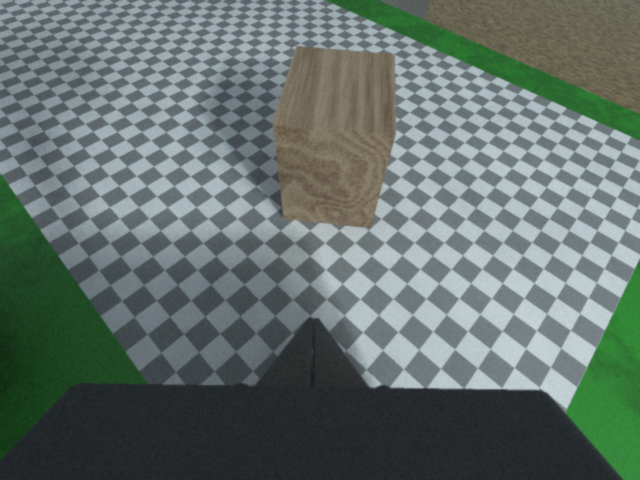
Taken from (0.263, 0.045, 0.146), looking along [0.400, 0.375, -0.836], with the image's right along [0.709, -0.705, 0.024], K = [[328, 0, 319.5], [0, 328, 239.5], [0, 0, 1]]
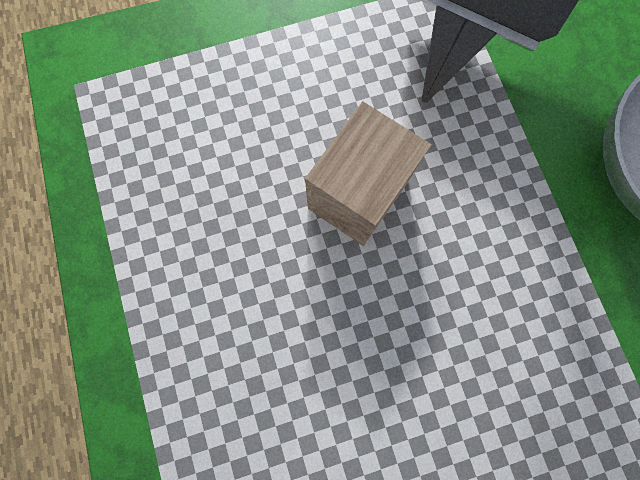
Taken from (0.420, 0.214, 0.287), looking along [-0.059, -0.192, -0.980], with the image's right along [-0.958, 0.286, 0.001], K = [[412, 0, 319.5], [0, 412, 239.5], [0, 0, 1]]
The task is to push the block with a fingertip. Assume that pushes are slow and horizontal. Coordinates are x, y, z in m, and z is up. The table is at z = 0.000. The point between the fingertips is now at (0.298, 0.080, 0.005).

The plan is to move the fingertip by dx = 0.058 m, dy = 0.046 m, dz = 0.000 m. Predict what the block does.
It slides along with almost no turn.

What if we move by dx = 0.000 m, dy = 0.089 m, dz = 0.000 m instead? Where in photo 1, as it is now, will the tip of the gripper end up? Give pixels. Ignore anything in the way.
(199, 208)

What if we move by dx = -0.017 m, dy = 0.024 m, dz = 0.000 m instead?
(249, 311)

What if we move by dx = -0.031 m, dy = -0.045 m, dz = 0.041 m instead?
(350, 474)
